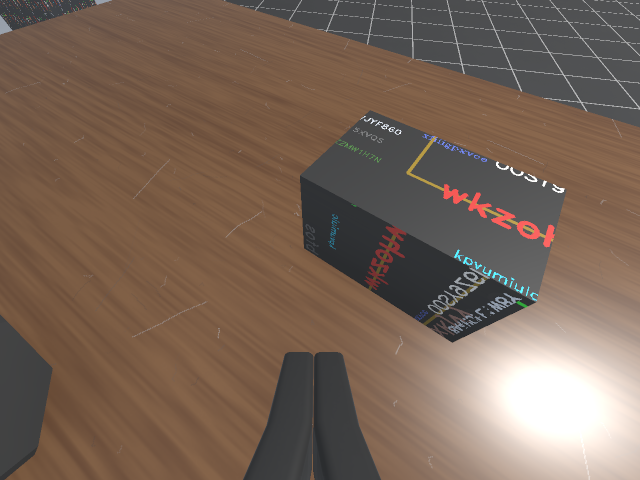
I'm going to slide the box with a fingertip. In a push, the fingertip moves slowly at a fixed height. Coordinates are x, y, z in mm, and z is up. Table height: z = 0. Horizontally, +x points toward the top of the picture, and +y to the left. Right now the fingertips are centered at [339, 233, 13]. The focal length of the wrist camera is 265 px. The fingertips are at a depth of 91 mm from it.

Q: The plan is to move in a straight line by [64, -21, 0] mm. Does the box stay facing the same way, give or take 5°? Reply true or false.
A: false

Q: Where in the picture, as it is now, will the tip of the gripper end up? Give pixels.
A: [358, 226]

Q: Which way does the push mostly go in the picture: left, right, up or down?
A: up
